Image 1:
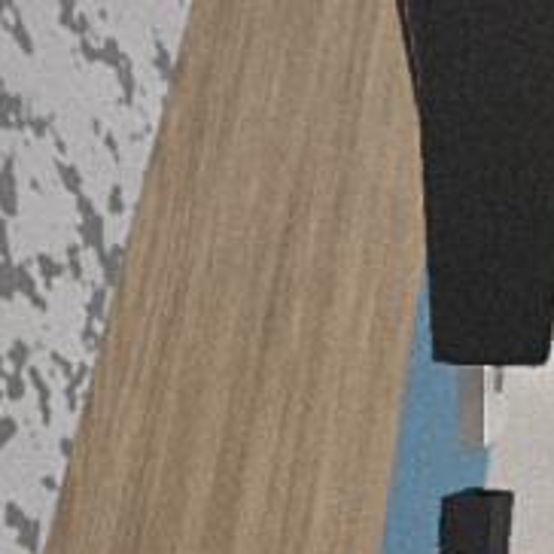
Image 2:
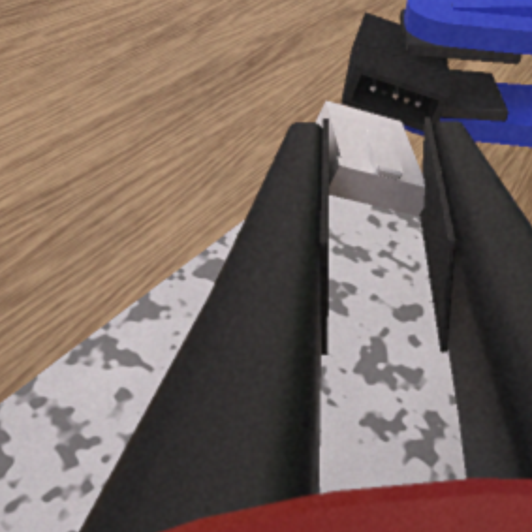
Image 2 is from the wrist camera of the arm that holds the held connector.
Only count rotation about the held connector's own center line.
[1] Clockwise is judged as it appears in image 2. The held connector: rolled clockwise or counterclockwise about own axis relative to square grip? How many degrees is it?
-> clockwise, 23°

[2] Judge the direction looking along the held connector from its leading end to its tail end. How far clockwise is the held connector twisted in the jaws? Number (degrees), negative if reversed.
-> -23

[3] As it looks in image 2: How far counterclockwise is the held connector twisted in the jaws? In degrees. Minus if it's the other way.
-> -23
